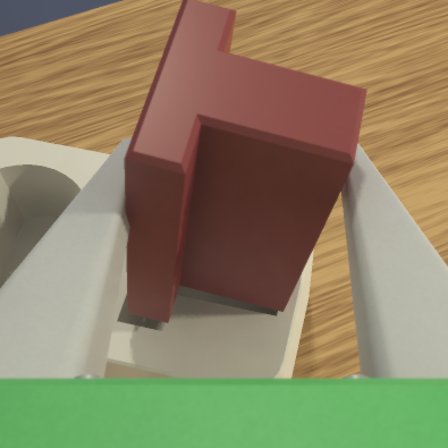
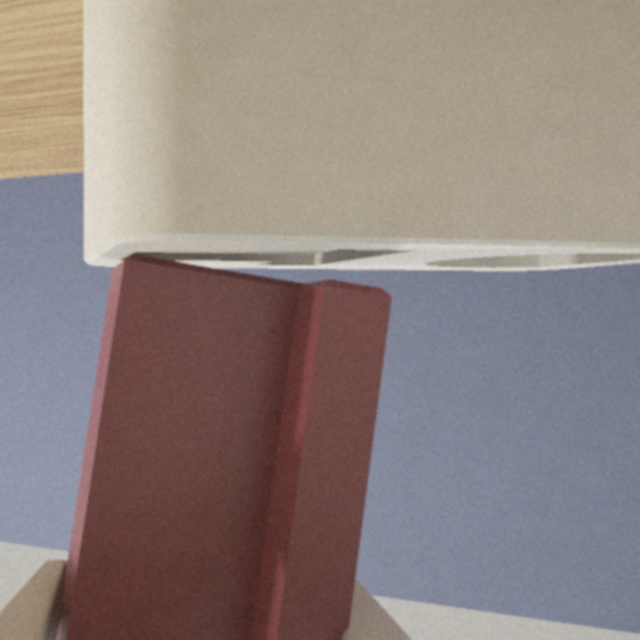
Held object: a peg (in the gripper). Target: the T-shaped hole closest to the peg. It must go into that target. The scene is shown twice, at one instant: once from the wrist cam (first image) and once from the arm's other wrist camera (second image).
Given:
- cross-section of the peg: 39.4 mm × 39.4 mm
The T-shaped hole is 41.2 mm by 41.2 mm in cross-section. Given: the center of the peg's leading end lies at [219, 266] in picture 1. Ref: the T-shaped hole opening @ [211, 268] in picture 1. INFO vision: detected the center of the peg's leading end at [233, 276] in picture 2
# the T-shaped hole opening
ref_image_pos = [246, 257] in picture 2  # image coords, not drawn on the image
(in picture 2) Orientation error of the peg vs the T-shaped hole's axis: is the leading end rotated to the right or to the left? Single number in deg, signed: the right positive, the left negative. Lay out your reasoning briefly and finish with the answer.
Leading end at [233, 276]
50 mm back along its center line: [191, 573]
If it were straight, that would be at [235, 570]
The difference has a component of 43.2 px to the left
At about 5.97 px/mm, that's 43.2 / 5.97 = 7.2 mm
Its rear end leans asin(7.2 / 50) = 8° that way, so its leading end points to the right
So: +8
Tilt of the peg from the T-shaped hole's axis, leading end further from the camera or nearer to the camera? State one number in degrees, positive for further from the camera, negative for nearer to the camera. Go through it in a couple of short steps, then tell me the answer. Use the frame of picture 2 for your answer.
If it were straight, the peg would be seen about 88° from end-on
It's seen about 84° from end-on
Its rear end leans 88 - 84 = 4° nearer to the camera, so its leading end points further from the camera
So: +4
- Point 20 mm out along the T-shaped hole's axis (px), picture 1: [206, 233]
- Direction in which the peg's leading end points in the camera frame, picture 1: [-0.14, 0.50, 0.85]
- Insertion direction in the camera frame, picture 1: [0.01, 0.55, 0.83]
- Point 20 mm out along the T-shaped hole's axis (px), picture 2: [247, 374]
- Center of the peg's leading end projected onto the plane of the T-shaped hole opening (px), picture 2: [233, 257]
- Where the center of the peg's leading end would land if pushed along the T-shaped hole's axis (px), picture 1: [219, 271]
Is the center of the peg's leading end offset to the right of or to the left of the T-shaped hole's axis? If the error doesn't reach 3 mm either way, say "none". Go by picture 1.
none
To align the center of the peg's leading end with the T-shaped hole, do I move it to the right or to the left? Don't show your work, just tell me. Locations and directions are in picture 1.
Left
